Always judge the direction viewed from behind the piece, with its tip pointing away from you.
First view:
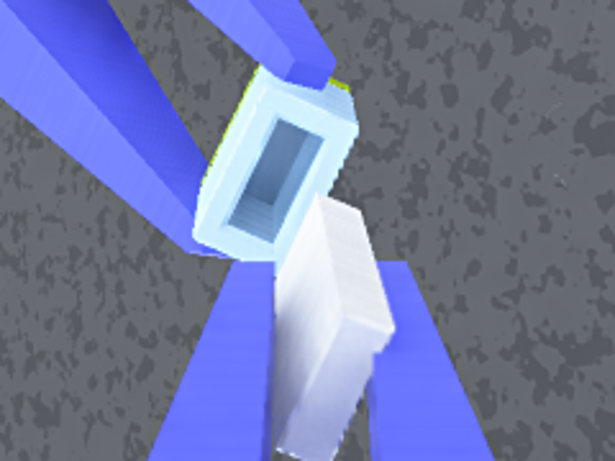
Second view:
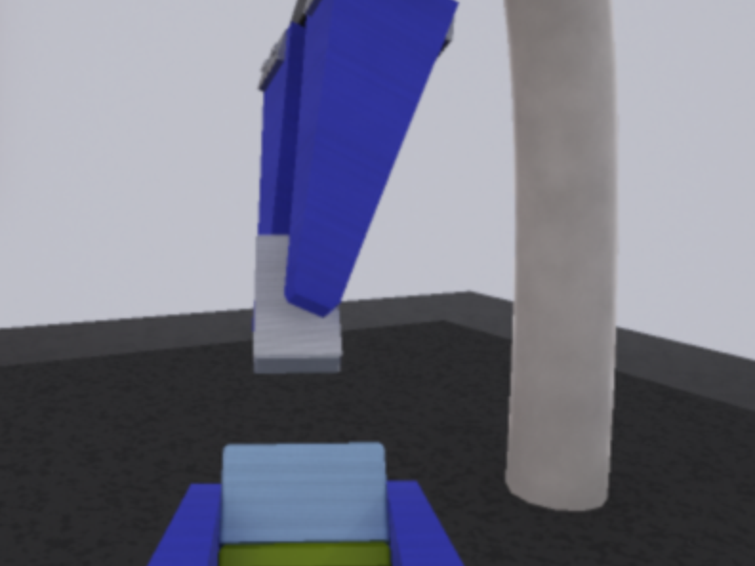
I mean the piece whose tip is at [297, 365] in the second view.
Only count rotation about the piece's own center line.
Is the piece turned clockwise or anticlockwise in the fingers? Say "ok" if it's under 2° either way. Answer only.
Clockwise
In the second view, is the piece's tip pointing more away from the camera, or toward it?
Toward
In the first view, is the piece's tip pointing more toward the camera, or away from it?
Away
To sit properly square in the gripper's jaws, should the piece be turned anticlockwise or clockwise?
Anticlockwise
